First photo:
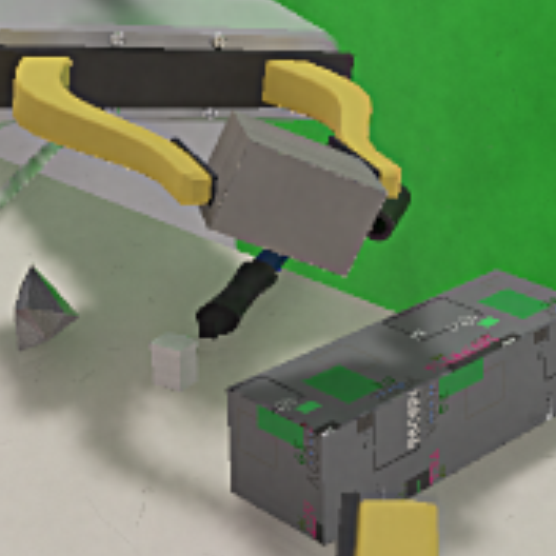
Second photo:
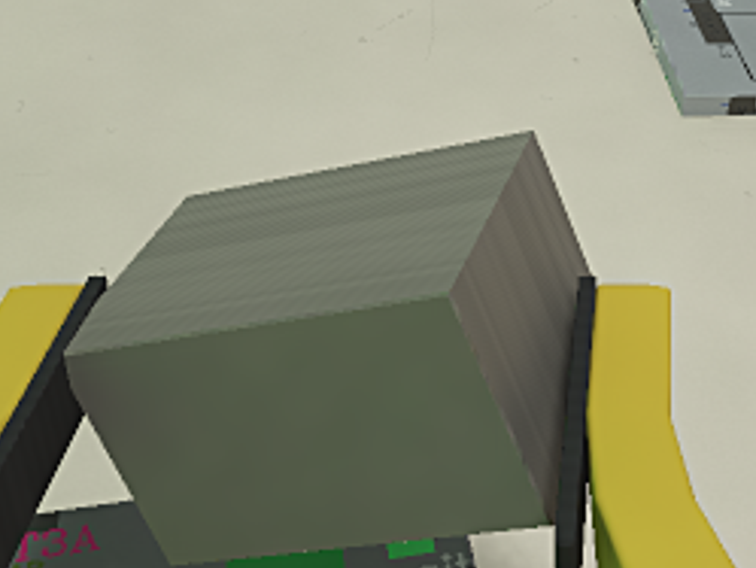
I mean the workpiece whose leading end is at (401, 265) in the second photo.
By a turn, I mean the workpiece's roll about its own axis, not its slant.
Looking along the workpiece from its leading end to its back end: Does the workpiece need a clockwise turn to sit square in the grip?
No
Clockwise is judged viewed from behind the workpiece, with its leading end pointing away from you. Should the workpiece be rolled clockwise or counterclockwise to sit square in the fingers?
Clockwise
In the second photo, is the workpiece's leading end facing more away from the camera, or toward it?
Away
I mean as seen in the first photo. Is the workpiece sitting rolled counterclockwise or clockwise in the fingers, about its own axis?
Clockwise
